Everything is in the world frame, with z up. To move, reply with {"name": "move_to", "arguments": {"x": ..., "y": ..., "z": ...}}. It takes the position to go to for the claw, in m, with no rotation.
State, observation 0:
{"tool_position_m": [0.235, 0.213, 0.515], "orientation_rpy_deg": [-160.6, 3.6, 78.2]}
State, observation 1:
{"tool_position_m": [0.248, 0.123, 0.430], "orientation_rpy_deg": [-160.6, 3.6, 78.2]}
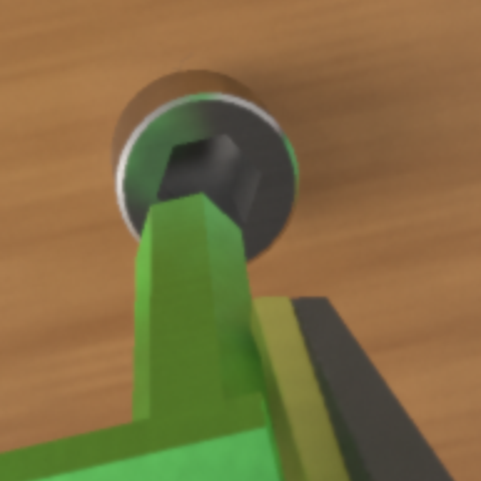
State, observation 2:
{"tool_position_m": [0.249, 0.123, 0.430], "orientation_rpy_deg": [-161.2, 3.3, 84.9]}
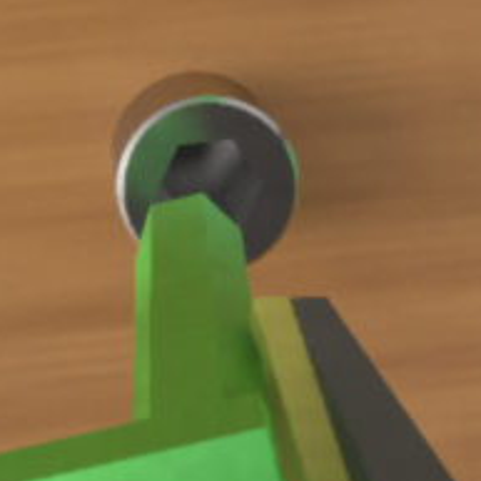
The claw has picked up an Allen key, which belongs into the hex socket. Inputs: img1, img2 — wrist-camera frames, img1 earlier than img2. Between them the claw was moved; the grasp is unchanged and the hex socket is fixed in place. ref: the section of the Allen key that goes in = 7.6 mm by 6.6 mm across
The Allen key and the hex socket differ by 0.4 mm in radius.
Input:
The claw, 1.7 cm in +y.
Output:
{"name": "move_to", "arguments": {"x": 0.249, "y": 0.140, "z": 0.430}}
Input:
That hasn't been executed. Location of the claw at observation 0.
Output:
[0.235, 0.213, 0.515]
